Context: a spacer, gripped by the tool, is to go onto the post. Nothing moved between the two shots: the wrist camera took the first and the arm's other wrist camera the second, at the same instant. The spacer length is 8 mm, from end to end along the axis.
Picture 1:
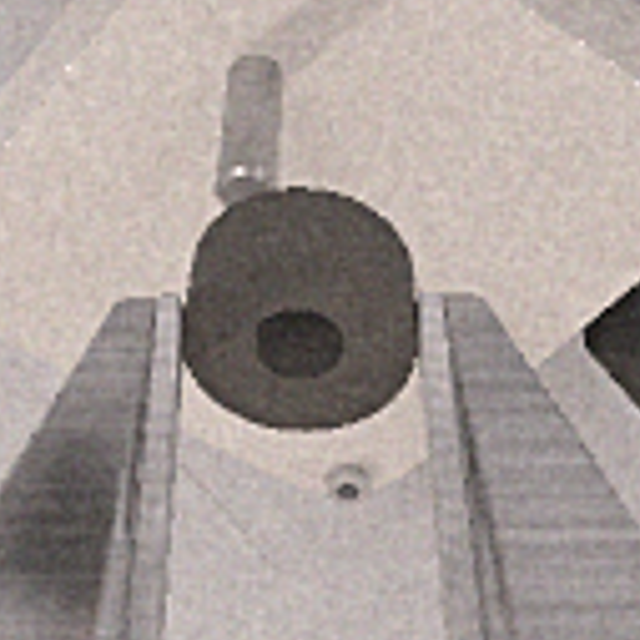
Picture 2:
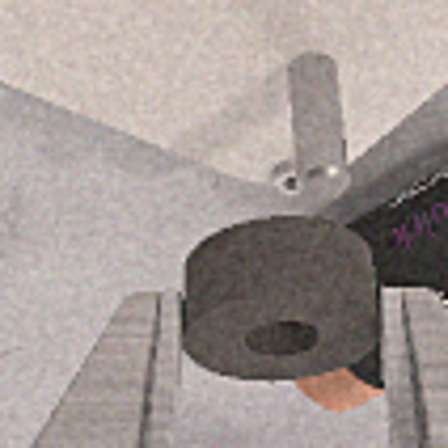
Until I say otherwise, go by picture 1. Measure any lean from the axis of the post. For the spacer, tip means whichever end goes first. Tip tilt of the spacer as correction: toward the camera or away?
As correction, the tip should be tilted 4° toward the camera.

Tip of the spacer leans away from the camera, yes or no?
Yes

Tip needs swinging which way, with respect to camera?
Toward the camera.

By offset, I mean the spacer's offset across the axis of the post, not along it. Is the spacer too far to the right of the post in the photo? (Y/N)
Y

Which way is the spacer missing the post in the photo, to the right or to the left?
It's missing it to the right.
